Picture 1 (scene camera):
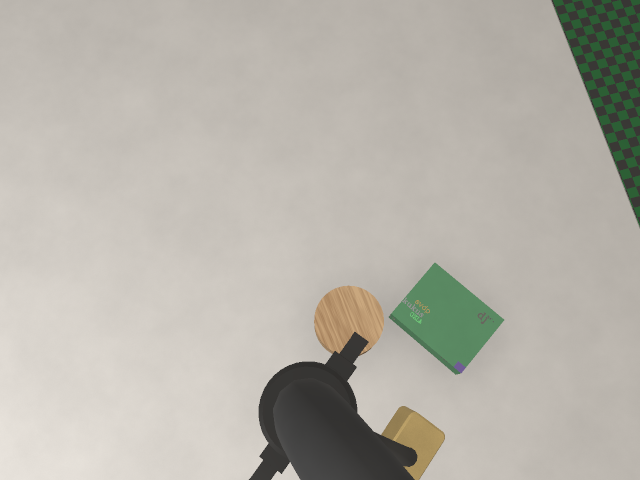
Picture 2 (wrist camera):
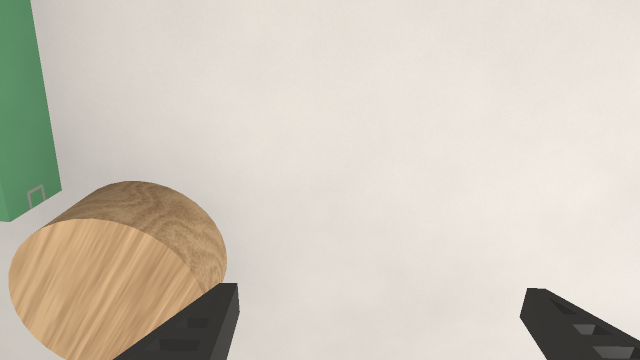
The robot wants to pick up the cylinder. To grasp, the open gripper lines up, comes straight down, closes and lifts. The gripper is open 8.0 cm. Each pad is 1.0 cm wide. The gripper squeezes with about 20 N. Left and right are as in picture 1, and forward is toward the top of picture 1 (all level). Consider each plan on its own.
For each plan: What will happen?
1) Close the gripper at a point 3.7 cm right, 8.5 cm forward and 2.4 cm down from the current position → It's held firmly, and lifts cleanly.
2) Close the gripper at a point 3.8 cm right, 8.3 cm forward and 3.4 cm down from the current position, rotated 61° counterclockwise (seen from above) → It's held firmly, and lifts cleanly.
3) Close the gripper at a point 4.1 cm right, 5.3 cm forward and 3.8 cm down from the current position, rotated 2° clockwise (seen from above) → A finger hits the cylinder on the way in.
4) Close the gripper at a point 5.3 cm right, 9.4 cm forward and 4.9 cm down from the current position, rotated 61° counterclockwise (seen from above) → It's held firmly, and lifts cleanly.
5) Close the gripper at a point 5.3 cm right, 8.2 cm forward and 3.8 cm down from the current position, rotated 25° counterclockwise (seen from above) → It's held firmly, and lifts cleanly.
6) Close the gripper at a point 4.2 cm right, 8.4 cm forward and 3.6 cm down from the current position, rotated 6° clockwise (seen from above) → It's held firmly, and lifts cleanly.
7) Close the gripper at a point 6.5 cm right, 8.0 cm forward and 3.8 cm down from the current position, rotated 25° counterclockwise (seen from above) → It slips out as the fingers close.
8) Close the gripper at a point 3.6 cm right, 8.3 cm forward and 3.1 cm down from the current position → It's held firmly, and lifts cleanly.
